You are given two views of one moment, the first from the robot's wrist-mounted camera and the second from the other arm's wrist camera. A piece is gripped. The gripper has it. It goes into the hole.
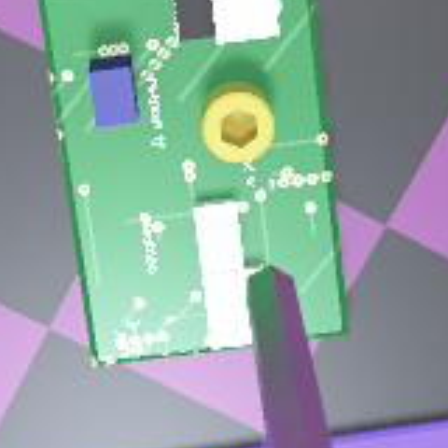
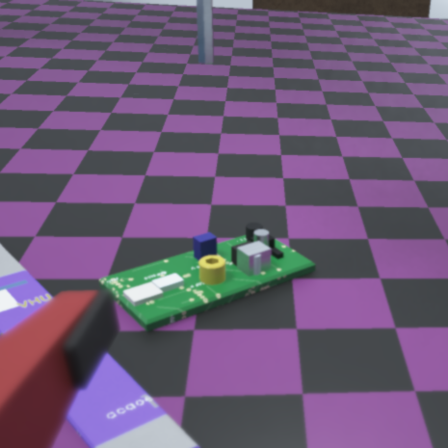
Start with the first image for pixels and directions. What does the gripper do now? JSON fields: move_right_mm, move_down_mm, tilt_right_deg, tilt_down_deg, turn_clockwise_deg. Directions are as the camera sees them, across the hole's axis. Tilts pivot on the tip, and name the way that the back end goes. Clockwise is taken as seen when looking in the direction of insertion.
{"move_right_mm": 0.0, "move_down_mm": 0.0, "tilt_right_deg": 0, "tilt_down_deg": 0, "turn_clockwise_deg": -8}

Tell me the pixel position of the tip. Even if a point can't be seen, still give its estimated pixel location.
(269, 288)

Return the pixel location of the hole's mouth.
(238, 128)

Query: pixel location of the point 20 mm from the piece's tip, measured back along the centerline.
(283, 363)

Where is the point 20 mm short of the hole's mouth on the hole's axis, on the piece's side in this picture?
(246, 169)

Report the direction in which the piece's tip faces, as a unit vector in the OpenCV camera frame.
[0.00, -0.33, 0.95]

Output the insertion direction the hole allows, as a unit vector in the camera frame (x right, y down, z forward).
[0.00, -0.33, 0.95]

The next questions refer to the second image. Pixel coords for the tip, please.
(206, 62)

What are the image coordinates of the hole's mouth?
(212, 261)

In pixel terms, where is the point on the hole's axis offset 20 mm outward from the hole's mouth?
(210, 205)

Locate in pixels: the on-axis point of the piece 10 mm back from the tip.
(205, 26)

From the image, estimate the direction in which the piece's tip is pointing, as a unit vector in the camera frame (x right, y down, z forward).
[-0.07, 0.88, 0.47]

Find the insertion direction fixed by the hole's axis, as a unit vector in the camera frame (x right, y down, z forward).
[-0.07, 0.88, 0.47]

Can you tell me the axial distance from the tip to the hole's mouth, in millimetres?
64.2

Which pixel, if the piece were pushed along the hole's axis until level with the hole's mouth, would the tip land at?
(212, 261)

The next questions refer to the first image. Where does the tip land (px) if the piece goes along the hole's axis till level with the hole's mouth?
(238, 128)
